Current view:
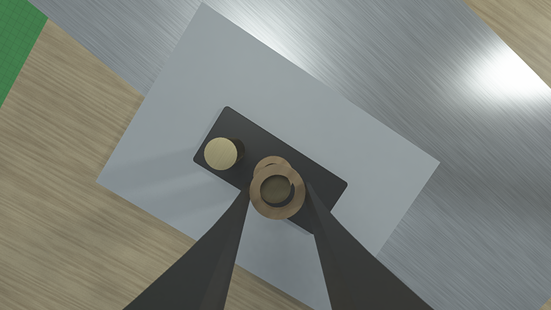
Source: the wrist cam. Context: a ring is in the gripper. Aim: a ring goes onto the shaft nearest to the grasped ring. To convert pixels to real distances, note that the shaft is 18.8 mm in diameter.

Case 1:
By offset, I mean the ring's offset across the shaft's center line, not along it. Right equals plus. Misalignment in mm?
1 mm

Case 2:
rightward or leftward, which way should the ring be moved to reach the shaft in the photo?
leftward

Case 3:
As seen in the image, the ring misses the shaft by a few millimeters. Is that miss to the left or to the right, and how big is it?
To the right, 1 mm
